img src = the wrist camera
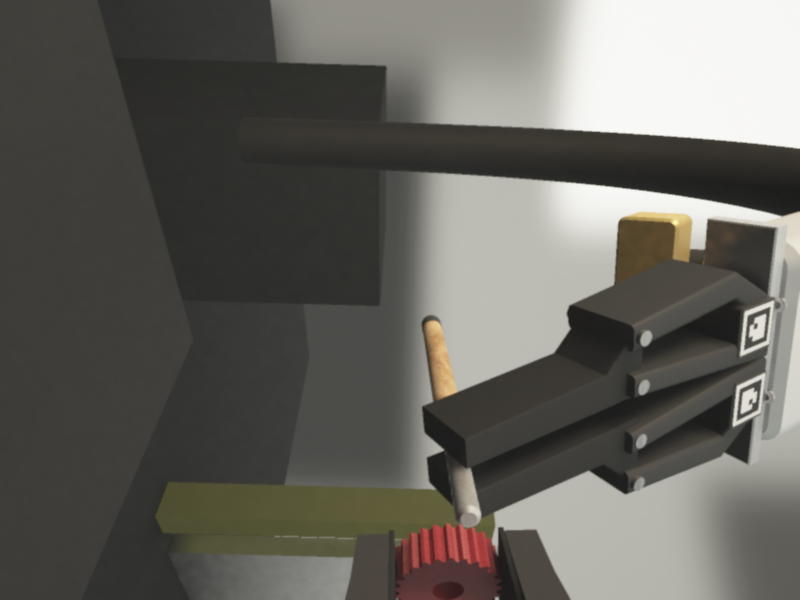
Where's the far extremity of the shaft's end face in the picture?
(469, 526)
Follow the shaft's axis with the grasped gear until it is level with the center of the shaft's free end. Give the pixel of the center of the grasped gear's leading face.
(440, 519)
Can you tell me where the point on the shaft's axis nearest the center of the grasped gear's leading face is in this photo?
(476, 556)
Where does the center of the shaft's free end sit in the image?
(468, 519)
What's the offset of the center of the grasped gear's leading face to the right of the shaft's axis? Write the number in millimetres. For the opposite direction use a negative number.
-6
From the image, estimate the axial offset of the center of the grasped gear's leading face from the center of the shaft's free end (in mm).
12 mm
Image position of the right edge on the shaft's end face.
(477, 518)
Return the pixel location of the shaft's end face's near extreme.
(467, 512)
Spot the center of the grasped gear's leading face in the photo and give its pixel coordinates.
(444, 556)
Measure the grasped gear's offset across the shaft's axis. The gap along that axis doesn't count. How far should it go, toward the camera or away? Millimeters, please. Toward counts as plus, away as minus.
-1 mm
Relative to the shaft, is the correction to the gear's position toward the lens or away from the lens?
Away from the lens
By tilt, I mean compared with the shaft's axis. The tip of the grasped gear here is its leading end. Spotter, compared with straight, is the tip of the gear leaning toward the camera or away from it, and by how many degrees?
Toward the camera, 16°
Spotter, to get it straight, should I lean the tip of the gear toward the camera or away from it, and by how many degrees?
Away from the camera, 16°
